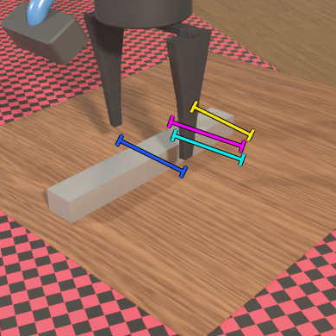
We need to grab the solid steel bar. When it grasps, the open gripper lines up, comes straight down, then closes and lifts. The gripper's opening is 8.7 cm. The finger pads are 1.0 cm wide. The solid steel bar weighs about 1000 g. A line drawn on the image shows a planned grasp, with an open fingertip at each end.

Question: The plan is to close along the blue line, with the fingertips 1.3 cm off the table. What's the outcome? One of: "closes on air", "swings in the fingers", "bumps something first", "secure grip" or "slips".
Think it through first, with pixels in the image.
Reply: Open fingertips: (119, 140) and (183, 171)
Way in: clear.
The fingers overlap it by 0.8 cm from their tips.
Width at the pads: 2.9 cm
Once gripped, the pads press on it head-on.
Weight: about 1000 g
Center of mass: (149, 158), 0.1 cm horizontally from the middle of where it's gripped
The pads can hold that.
Answer: secure grip
